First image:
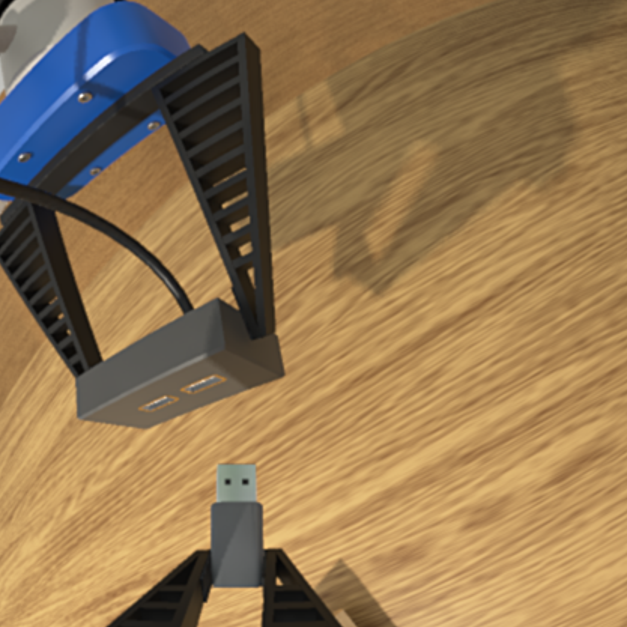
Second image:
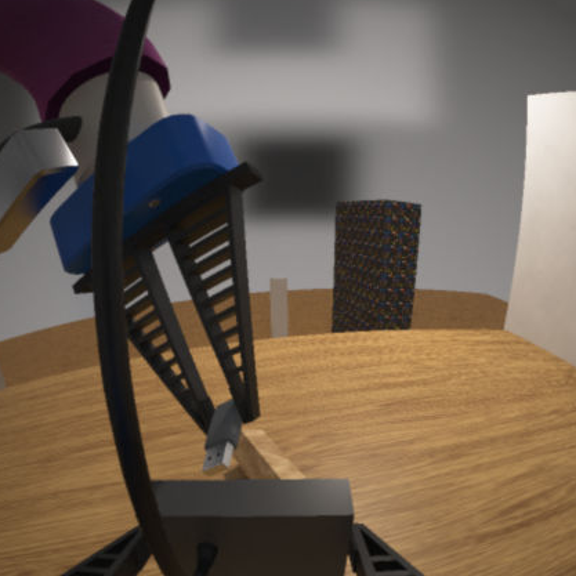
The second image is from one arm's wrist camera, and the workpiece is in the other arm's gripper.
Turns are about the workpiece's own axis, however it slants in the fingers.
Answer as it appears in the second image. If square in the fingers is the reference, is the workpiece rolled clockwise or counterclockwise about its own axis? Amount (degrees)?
5.1° counterclockwise
